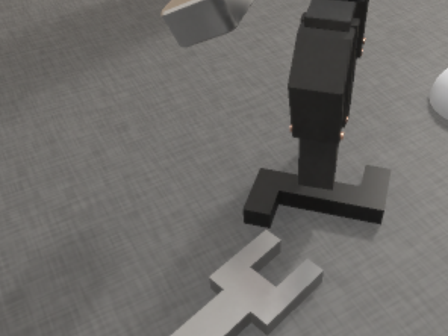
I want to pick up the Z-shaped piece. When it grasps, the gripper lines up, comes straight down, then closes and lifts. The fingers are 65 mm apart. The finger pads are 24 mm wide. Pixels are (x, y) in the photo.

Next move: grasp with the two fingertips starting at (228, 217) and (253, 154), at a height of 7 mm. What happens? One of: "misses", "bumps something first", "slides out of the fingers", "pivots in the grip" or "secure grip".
slides out of the fingers
